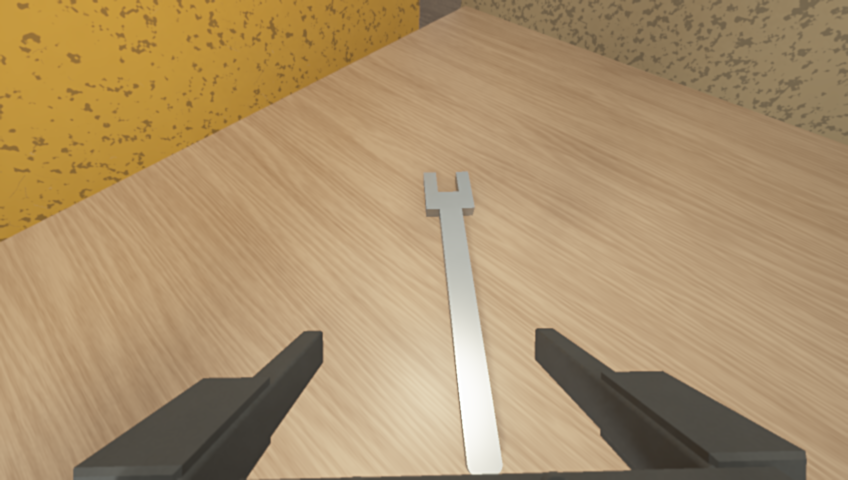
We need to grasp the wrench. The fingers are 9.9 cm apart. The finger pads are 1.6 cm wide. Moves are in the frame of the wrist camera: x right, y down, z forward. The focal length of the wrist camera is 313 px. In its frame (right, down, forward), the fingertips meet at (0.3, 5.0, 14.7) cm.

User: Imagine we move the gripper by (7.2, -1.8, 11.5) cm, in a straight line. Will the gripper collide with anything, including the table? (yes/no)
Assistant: no

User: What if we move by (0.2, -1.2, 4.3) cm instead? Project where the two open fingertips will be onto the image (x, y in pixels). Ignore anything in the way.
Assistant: (350, 302) and (513, 300)

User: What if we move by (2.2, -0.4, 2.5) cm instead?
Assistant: (378, 324) and (557, 322)

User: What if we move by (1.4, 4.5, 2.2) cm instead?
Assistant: (363, 417) and (546, 414)

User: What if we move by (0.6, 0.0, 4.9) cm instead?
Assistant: (359, 320) and (517, 318)

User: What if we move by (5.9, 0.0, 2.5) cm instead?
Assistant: (446, 331) and (624, 329)

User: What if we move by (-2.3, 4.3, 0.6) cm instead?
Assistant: (281, 432) and (484, 428)

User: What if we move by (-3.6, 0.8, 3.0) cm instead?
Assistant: (276, 343) and (452, 340)

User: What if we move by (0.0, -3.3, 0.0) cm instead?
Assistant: (323, 275) and (534, 274)
